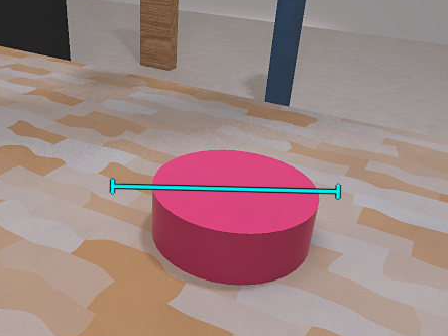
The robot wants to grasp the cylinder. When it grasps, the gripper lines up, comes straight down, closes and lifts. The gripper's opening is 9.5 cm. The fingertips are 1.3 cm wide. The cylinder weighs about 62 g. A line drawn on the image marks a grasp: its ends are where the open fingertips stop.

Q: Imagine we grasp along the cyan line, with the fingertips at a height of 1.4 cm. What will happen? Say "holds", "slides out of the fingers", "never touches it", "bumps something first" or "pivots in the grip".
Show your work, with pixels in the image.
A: Open fingertips: (112, 185) and (338, 191)
Way in: clear.
The fingers overlap it by 0.8 cm from their tips.
Width at the pads: 6.2 cm
Once gripped, the pads press on it about 10° from head-on.
Weight: about 62 g
Center of mass: (232, 208), 1.1 cm horizontally from the middle of where it's gripped
The pads can hold that.
Answer: holds
